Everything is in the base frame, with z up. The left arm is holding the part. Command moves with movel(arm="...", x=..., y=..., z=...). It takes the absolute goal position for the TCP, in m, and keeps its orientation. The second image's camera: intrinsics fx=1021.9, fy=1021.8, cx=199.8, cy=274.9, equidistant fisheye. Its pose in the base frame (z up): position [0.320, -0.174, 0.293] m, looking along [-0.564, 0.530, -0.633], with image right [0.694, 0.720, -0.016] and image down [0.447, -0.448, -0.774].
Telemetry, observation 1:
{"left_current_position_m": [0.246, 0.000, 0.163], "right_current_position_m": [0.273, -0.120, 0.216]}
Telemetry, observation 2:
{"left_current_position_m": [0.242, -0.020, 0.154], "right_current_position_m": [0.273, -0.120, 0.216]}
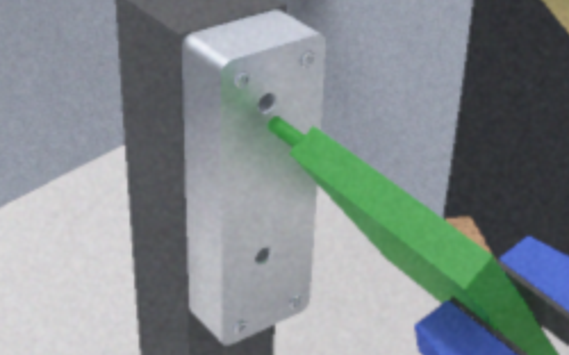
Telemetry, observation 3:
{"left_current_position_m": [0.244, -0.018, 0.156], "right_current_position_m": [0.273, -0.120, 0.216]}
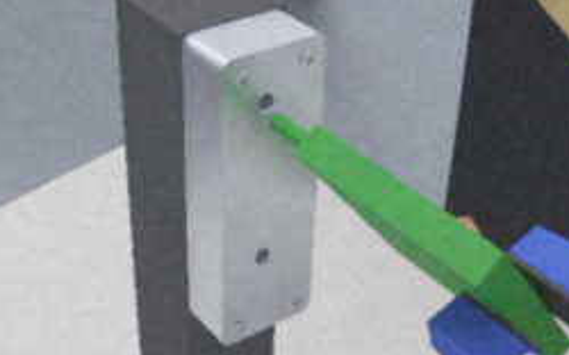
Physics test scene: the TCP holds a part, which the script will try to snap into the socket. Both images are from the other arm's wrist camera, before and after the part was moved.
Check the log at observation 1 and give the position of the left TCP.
[0.246, 0.000, 0.163]
